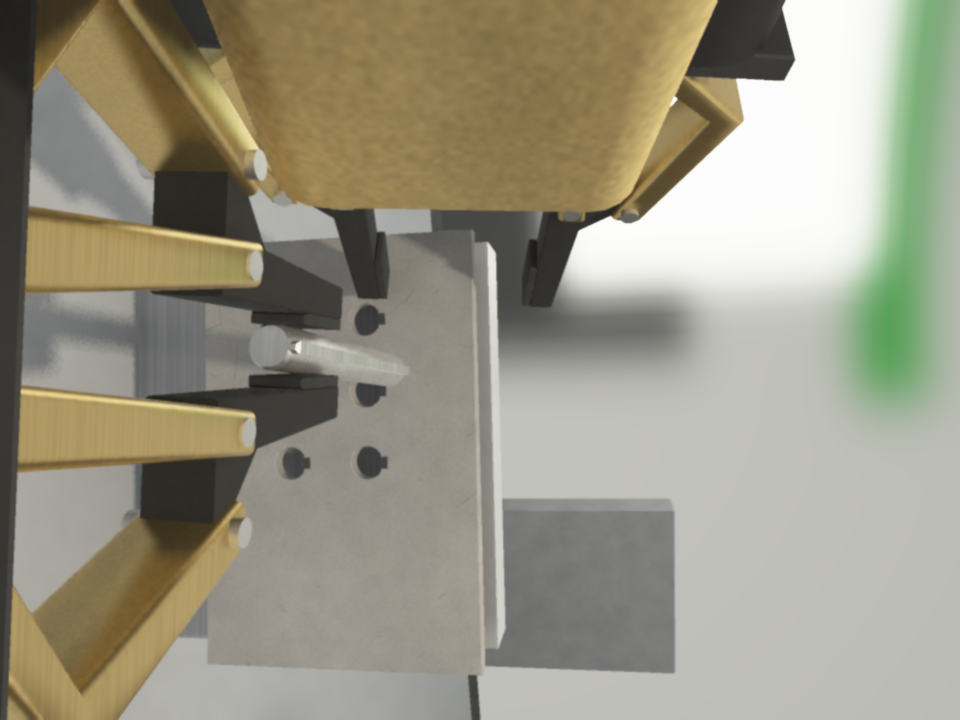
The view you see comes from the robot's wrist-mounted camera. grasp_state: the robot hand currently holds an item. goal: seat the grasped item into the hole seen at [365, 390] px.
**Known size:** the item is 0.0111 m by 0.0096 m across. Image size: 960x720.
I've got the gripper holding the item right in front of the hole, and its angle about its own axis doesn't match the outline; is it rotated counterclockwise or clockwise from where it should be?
It's rotated 4.2° clockwise from where it should be.

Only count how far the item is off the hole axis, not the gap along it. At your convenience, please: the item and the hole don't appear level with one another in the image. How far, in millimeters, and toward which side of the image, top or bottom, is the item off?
Toward the top, 7 mm

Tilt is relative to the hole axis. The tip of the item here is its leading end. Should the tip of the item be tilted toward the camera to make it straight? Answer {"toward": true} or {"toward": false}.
{"toward": false}

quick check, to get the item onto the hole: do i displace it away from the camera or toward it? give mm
away from the camera, 15 mm

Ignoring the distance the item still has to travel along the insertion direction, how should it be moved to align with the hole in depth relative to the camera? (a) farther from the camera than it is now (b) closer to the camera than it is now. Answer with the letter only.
a

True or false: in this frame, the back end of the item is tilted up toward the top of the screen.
True

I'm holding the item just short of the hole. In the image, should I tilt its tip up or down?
Up
